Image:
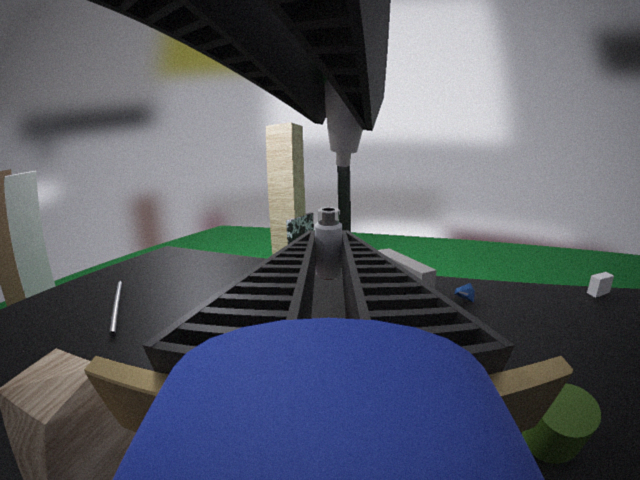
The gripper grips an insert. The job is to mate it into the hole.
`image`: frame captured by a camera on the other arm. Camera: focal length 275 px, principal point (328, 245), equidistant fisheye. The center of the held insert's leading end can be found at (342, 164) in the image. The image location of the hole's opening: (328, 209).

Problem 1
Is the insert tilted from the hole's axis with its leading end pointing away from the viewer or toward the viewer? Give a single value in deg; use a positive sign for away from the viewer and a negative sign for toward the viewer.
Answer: 9
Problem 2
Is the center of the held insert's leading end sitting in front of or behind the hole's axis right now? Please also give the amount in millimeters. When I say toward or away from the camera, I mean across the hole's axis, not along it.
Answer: In front, 23.3 mm
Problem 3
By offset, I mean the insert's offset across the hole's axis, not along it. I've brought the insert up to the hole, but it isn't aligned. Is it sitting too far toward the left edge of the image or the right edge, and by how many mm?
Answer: The right edge, 5.7 mm
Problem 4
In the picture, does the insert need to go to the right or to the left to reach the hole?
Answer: It needs to go to the left.
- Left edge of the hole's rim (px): (322, 209)
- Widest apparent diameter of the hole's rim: 13 px
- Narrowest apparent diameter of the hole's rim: 4 px
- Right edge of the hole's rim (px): (335, 209)
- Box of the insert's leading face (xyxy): [336, 163, 349, 166]
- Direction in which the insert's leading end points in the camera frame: [-0.04, 0.84, 0.54]
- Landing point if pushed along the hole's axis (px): (341, 226)
